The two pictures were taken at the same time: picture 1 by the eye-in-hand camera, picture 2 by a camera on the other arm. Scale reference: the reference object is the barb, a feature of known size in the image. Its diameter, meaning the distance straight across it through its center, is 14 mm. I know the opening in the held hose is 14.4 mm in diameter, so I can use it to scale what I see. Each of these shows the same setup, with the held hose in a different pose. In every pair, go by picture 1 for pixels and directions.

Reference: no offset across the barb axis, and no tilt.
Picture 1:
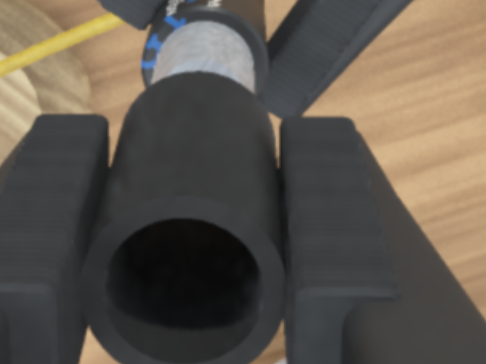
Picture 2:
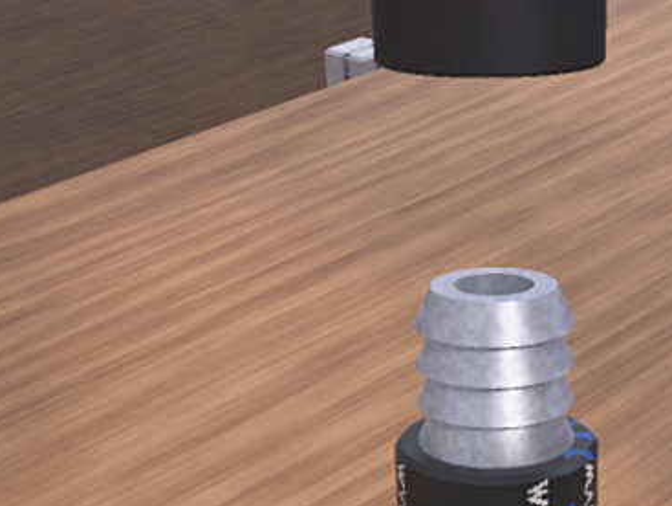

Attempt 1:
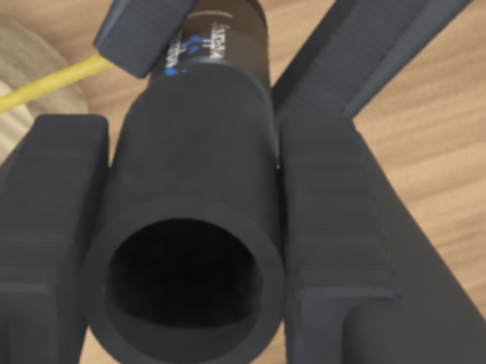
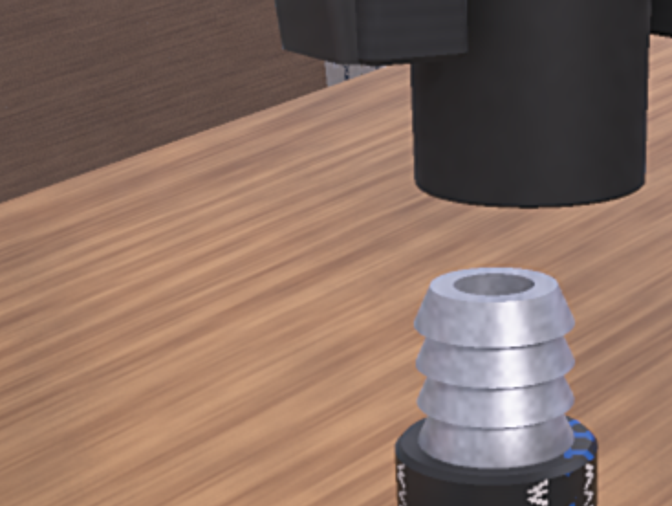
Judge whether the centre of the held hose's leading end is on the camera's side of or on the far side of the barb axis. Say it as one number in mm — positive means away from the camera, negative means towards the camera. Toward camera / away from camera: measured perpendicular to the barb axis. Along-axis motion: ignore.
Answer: -5.0

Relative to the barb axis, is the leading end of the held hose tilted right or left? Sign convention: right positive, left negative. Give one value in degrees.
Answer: 0.0

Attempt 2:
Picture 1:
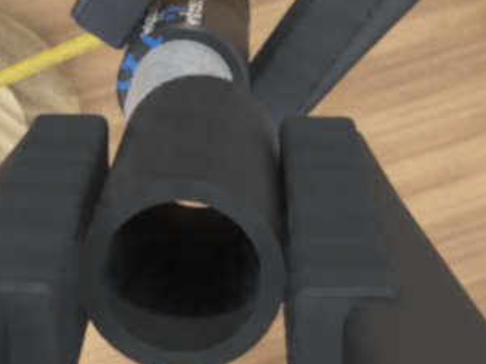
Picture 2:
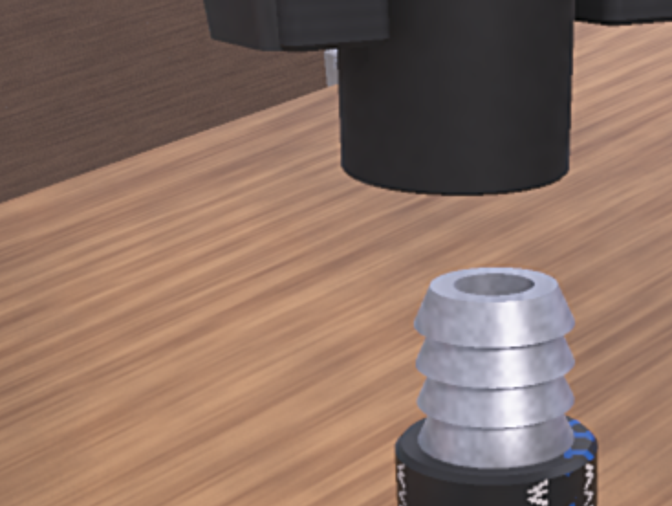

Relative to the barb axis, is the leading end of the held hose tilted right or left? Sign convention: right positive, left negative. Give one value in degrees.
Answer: +0.8

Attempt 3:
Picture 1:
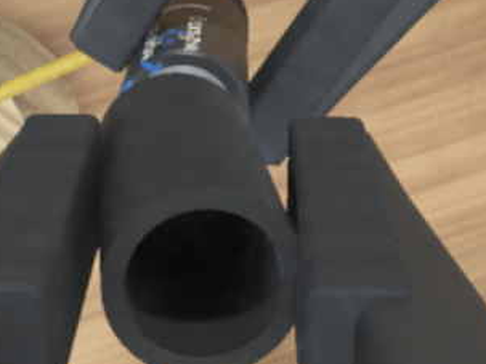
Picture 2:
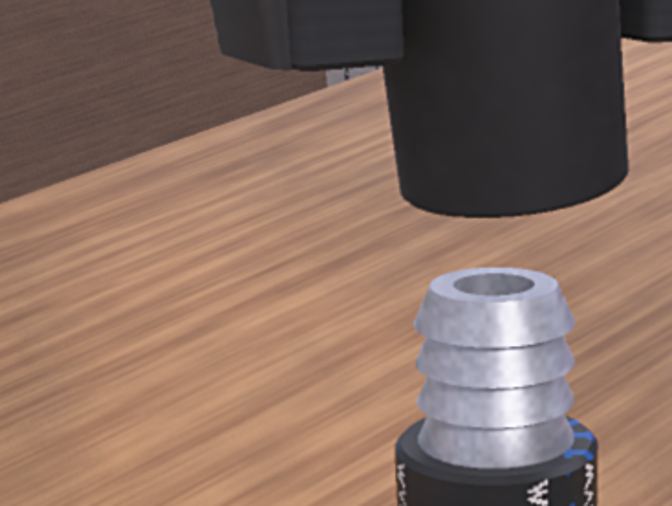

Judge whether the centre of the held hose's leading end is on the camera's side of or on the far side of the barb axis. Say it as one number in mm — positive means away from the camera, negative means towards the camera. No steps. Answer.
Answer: -3.7

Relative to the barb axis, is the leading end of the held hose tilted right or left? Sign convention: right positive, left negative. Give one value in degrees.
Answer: -6.6

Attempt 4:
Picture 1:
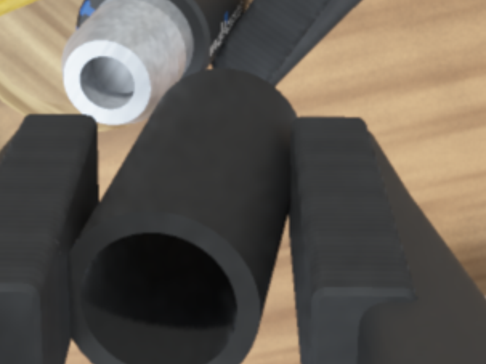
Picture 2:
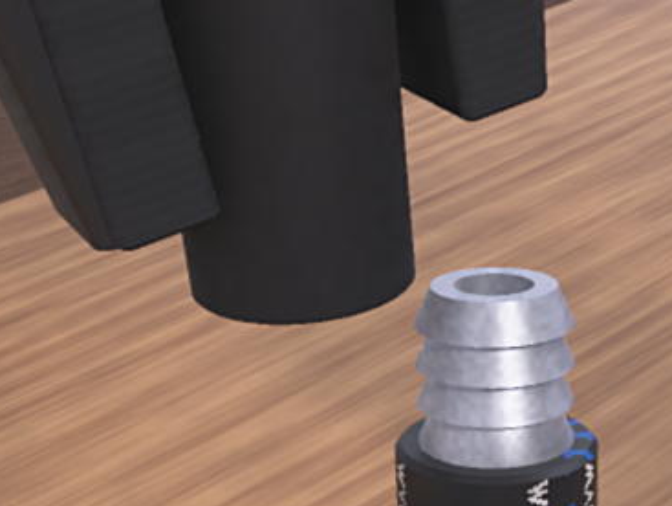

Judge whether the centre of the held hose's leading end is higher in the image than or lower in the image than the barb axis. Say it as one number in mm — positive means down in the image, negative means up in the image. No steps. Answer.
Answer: +5.5

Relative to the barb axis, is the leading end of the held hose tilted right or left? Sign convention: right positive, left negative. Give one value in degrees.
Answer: -4.5
